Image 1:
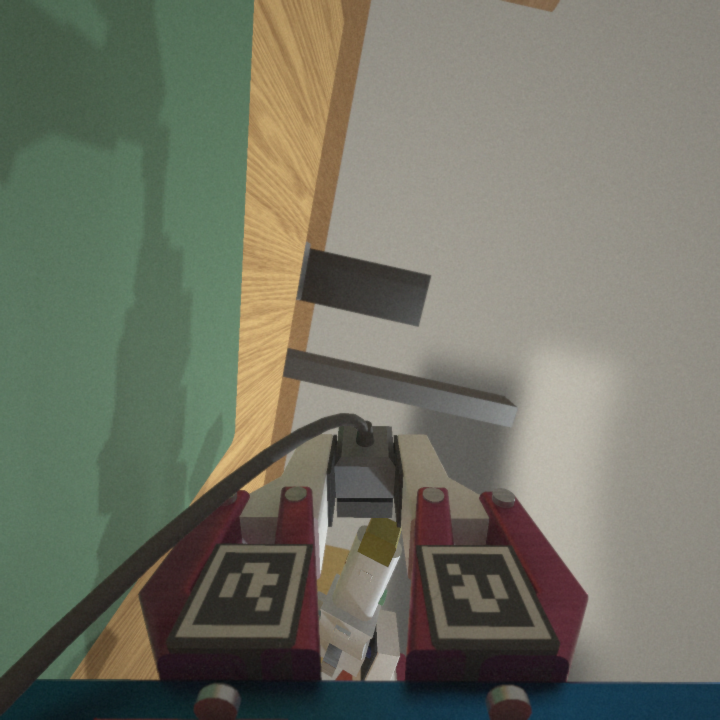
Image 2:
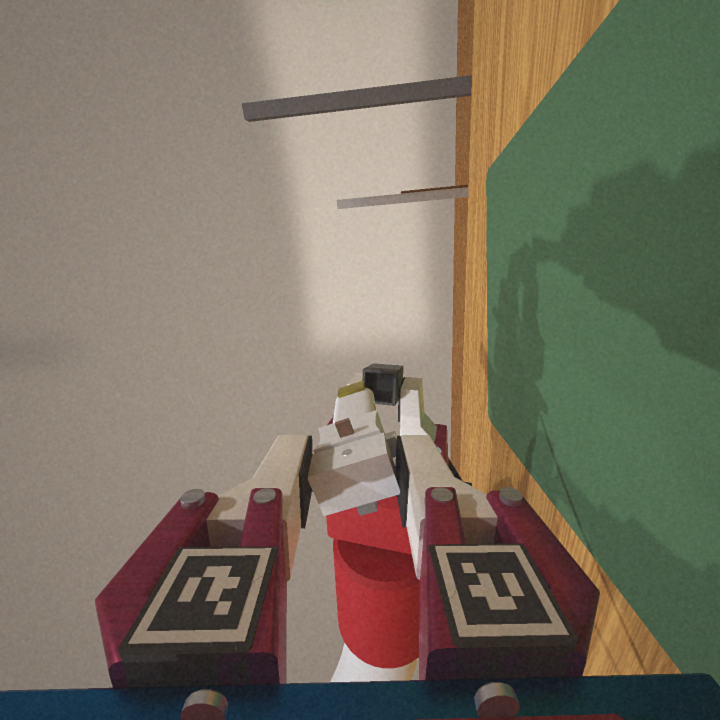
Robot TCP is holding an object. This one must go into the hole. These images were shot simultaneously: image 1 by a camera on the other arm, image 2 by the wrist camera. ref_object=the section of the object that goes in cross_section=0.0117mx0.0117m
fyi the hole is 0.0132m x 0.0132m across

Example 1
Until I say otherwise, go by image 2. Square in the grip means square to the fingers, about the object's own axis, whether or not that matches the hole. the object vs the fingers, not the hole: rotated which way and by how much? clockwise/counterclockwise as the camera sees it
counterclockwise, 19°
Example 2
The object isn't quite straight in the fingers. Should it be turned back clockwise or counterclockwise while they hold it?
It should be turned back clockwise, 19 degrees.
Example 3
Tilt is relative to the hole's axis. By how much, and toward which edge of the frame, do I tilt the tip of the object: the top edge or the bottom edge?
10° toward the bottom edge
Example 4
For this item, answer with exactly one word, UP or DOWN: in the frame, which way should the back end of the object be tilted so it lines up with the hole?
UP
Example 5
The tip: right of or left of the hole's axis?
Left
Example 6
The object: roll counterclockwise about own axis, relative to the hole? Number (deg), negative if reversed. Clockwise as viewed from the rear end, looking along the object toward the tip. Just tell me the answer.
19
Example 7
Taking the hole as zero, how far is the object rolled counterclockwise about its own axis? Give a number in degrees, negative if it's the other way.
19
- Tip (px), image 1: (384, 528)
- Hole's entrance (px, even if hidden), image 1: (364, 494)
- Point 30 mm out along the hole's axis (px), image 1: (364, 549)
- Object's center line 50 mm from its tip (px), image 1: (345, 621)
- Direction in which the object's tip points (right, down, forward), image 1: [0.30, -0.90, -0.32]
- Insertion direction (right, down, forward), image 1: [0.01, -0.87, -0.49]
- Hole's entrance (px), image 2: (378, 387)
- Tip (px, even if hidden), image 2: (355, 394)
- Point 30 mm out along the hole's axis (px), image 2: (362, 401)
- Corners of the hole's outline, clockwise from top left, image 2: (366, 373), (392, 375), (391, 401), (365, 399)
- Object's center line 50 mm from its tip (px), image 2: (354, 456)
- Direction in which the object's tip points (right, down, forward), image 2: [-0.03, -0.29, 0.96]
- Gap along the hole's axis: 16.2 mm
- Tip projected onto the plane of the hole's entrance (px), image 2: (364, 387)
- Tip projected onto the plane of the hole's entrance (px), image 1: (386, 497)
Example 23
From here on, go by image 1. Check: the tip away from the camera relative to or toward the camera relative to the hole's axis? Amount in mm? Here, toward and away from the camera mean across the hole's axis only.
Toward, 0.5 mm
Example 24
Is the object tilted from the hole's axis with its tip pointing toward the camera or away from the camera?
Away
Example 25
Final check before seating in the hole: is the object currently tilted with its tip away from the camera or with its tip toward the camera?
It is tilted with its tip 11° away from the camera.
